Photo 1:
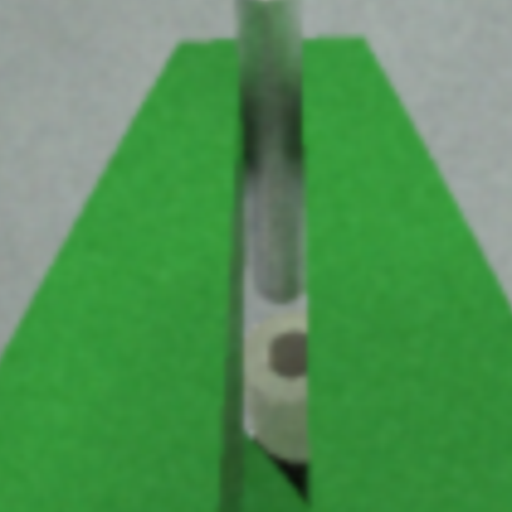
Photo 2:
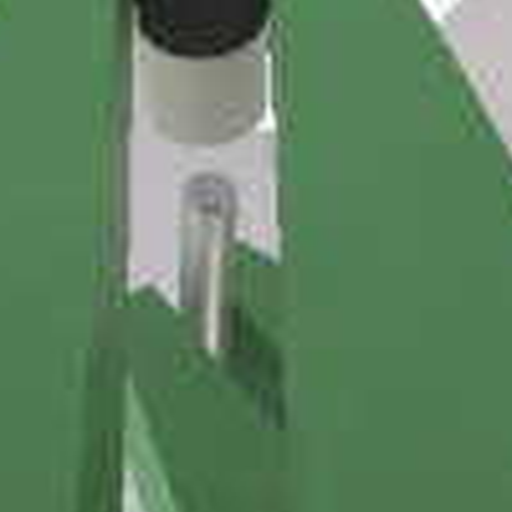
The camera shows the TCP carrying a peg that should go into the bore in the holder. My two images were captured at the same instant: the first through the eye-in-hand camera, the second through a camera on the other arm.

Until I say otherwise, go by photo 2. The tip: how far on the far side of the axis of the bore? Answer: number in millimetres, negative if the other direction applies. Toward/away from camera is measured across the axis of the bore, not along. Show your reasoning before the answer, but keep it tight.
Photo 2: tip at [210, 188], bore at [205, 100]
Photo 1: tip at [280, 284], bore at [293, 354]
Let g be the gap along the axis, d the offset away from photo 2's camera, and s the offset to the right in photo 2
s ≈ 0.0 mm
In photo 2 it looks 7.5 mm out along the axis: 0.68 g - 0.74 d = 7.5
In photo 1 it looks 6.3 mm out along the axis: 0.56 g + 0.77 d - 0.31 s = 6.3
Solving: g = 11.1 mm, d = 0.1 mm
=> 0.1
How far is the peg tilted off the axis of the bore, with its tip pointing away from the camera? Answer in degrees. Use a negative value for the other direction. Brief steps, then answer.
Tip at [210, 188]
20 mm back along its center line: [203, 334]
If it were straight, that would be at [217, 327]
The difference has a component of 6.3 px nearer to the camera
At about 9.31 px/mm, that's 6.3 / 9.31 = 0.7 mm
Its back end leans asin(0.7 / 20) = 2° that way, so its tip points further from the camera
=> 2
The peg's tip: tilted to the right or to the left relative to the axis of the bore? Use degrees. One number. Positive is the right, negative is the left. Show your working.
Tip at [210, 188]
20 mm back along its center line: [203, 334]
If it were straight, that would be at [217, 327]
The difference has a component of 14.1 px to the left
At about 10.52 px/mm, that's 14.1 / 10.52 = 1.3 mm
Its back end leans asin(1.3 / 20) = 4° that way, so its tip points to the right
=> 4
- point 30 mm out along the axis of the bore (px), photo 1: [257, 147]
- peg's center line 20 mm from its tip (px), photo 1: [273, 136]
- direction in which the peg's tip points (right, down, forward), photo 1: [0.02, 0.77, 0.63]
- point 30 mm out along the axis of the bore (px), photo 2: [216, 320]
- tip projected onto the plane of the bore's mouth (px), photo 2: [205, 100]
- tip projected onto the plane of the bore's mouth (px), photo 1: [293, 354]
